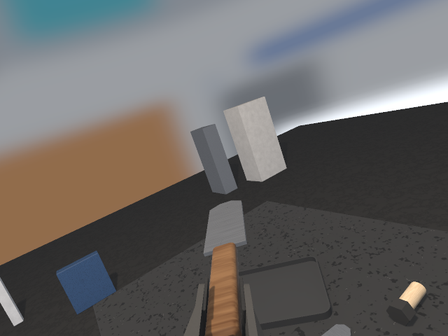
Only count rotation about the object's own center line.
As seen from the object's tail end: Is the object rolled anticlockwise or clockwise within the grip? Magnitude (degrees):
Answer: Anticlockwise, 19°

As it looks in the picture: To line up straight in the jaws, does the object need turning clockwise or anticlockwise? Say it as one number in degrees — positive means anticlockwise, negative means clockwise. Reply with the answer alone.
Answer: -19
